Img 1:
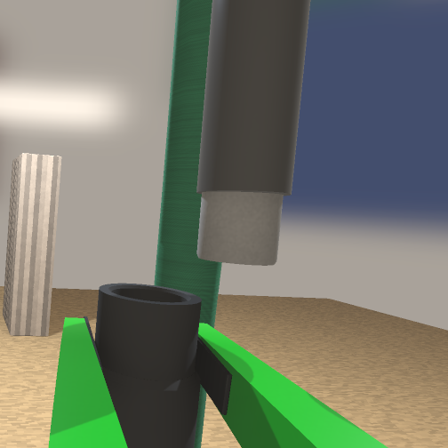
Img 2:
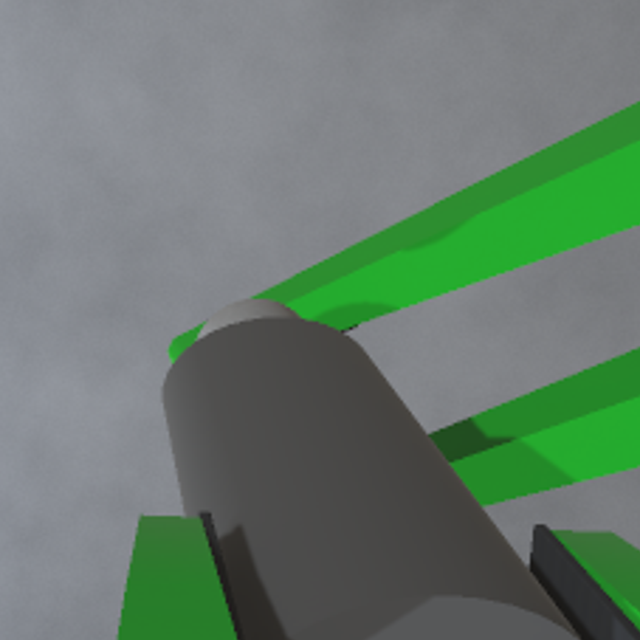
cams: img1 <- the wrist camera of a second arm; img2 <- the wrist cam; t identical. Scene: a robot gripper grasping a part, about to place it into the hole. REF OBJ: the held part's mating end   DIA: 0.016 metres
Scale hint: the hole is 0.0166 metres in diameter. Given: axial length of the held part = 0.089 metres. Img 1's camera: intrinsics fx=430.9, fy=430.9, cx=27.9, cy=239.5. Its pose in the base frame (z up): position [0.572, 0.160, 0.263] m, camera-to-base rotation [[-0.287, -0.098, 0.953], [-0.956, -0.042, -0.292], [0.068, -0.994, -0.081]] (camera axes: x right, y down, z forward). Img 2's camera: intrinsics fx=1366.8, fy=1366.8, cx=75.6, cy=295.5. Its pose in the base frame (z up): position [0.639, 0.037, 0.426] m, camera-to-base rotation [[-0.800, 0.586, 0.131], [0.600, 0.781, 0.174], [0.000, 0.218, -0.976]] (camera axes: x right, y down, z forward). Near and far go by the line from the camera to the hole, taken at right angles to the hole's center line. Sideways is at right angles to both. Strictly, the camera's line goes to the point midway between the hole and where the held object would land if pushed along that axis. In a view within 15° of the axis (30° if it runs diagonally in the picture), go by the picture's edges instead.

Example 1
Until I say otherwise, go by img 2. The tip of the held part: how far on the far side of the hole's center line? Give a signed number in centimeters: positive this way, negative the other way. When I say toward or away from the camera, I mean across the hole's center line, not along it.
-1.79

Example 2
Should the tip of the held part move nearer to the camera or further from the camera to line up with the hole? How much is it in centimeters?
1.79 cm further

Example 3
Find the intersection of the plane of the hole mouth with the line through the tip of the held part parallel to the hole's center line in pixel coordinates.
x=245, y=339

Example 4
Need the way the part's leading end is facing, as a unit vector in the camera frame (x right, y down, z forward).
[0.00, -0.23, 0.97]

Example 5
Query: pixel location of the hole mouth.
x=279, y=459

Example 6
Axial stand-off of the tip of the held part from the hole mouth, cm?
0.87 cm

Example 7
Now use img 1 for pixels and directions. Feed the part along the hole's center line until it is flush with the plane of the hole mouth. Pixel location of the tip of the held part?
x=230, y=299

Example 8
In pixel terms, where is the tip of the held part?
x=235, y=260

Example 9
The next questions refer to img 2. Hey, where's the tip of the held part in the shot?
x=253, y=356

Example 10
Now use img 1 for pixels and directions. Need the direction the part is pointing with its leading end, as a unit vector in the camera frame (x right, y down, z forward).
[-0.05, 1.00, 0.07]

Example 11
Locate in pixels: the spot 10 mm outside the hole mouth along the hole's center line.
x=152, y=248

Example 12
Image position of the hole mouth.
x=148, y=292

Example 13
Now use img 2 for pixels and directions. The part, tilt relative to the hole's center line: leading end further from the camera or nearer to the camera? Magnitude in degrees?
1 deg nearer

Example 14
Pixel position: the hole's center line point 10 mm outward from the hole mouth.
x=290, y=485

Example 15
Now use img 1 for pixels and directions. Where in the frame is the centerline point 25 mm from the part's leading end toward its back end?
x=245, y=146

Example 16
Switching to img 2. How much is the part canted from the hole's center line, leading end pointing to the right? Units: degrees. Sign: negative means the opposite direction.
1

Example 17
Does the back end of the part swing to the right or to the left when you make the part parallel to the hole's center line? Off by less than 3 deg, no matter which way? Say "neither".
neither
